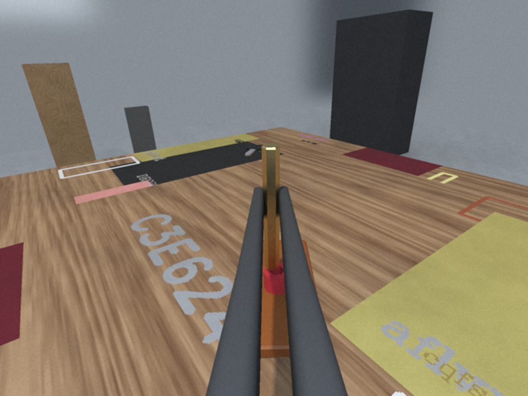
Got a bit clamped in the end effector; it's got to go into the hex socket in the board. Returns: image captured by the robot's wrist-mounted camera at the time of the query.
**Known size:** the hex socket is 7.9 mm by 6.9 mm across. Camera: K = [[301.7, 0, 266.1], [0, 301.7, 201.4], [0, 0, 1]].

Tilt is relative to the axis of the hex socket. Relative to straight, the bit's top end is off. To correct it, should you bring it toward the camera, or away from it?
away
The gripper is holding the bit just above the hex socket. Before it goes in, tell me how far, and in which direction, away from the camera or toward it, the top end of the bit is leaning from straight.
4 degrees, toward the camera
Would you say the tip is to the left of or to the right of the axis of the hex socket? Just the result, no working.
left
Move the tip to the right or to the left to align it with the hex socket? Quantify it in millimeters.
2.4 mm right
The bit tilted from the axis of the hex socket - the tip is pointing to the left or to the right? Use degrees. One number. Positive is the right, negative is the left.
-1
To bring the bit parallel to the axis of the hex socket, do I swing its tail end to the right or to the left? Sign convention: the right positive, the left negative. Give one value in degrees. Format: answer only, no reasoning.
-1
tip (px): [271, 266]
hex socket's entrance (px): [276, 270]
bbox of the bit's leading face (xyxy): [266, 262, 277, 270]
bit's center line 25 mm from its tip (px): [271, 225]
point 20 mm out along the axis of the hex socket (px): [276, 236]
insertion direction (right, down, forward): [0.03, 0.90, 0.43]
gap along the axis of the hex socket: 2.5 mm
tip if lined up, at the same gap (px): [276, 266]
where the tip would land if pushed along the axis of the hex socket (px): [272, 270]
